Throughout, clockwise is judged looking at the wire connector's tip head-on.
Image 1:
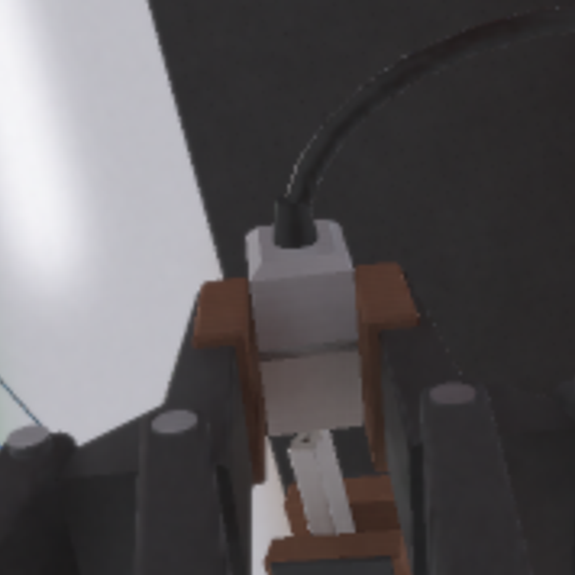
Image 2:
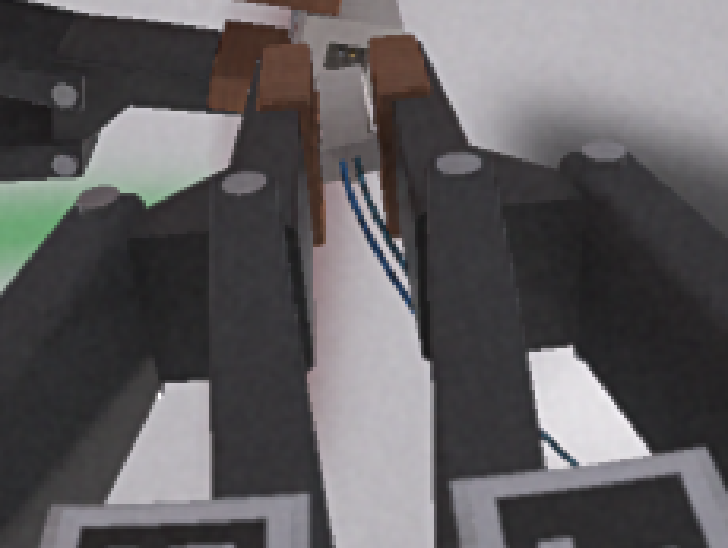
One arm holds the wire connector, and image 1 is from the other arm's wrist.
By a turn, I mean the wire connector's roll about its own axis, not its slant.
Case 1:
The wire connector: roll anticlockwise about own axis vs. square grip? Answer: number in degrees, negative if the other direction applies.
-8.9
